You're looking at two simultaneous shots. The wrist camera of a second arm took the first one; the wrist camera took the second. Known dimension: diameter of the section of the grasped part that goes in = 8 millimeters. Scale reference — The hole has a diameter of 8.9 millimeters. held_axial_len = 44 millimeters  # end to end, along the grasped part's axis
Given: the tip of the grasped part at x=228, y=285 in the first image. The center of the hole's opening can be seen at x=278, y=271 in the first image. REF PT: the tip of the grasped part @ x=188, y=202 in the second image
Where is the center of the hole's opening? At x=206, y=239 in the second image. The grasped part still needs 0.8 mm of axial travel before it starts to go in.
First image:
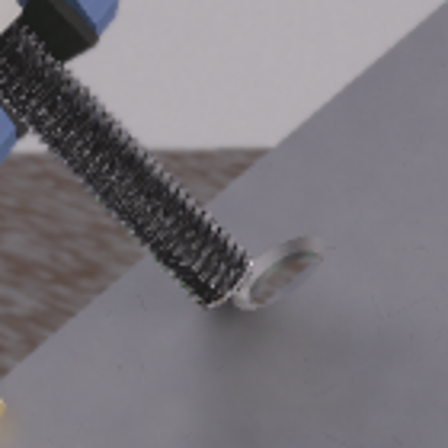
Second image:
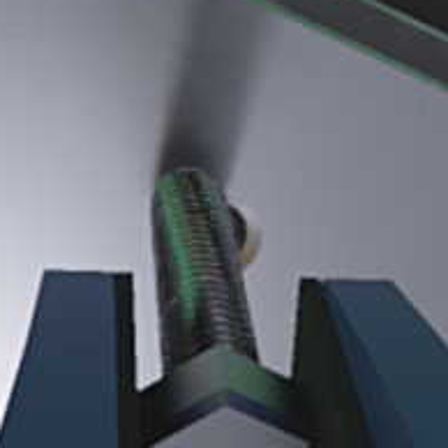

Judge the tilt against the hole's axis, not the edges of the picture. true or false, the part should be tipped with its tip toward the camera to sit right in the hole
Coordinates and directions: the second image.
true
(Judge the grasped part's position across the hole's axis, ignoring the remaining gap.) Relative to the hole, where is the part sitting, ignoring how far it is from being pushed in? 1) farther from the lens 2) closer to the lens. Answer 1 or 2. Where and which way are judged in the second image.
2
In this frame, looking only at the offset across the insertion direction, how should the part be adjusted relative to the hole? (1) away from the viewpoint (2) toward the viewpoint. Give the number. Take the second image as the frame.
1
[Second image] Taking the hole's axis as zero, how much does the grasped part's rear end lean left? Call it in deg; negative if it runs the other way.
0.0
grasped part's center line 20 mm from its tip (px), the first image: x=101, y=154
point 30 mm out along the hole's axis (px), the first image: x=124, y=52
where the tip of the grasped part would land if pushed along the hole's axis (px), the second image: x=187, y=197
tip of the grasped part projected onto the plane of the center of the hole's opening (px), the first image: x=232, y=291
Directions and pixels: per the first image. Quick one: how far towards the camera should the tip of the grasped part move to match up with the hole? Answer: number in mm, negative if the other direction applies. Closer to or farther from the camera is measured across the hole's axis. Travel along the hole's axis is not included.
+2.7
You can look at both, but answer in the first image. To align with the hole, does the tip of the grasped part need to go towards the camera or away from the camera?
towards
